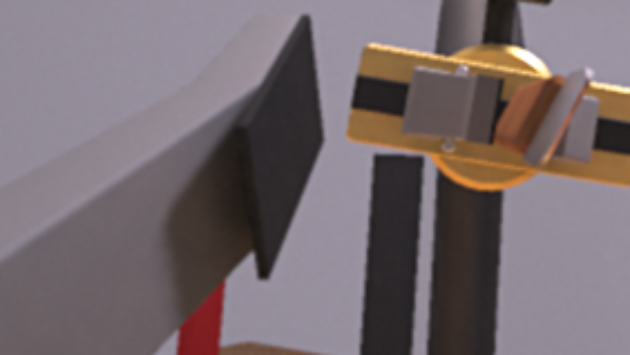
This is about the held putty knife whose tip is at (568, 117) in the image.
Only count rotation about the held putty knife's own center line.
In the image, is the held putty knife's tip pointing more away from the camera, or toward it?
Toward

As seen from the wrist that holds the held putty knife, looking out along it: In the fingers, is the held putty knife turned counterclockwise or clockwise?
Counterclockwise
